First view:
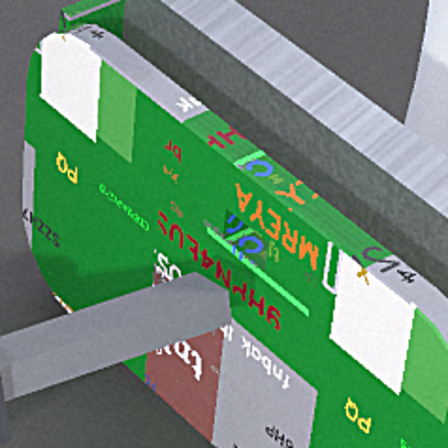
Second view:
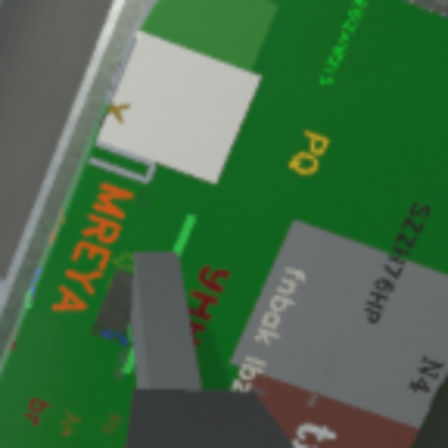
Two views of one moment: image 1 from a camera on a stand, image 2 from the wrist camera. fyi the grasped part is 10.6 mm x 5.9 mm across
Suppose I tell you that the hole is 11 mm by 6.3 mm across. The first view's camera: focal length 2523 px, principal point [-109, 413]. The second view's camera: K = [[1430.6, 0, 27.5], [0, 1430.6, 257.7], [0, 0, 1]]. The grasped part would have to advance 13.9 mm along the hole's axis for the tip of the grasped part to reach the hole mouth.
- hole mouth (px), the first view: [245, 239]
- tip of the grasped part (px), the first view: [213, 297]
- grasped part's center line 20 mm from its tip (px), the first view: [105, 333]
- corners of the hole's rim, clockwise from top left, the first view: [225, 208], [268, 242], [264, 271], [222, 236]
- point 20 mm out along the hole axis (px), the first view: [151, 283]
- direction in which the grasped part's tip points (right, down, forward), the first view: [0.90, -0.31, 0.30]
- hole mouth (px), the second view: [122, 308]
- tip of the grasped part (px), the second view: [154, 287]
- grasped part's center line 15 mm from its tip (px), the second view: [161, 340]
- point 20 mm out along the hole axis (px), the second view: [136, 358]
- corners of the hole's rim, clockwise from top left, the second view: [116, 268], [156, 282], [128, 347], [89, 334]
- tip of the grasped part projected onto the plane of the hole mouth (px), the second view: [143, 256]
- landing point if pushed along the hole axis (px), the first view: [278, 266]

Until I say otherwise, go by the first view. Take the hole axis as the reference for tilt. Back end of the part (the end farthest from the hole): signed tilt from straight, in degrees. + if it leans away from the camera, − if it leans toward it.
6°

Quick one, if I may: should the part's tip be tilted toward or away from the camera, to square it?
Away

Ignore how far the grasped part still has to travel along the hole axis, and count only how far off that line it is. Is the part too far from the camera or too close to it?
Too close to the camera, by 5.7 mm.

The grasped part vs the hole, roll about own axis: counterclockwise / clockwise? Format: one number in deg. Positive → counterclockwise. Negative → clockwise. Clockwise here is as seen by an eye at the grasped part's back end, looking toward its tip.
20

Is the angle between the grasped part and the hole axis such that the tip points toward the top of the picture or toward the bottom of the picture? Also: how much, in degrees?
6° down

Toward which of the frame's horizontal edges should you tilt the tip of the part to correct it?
Toward the top edge
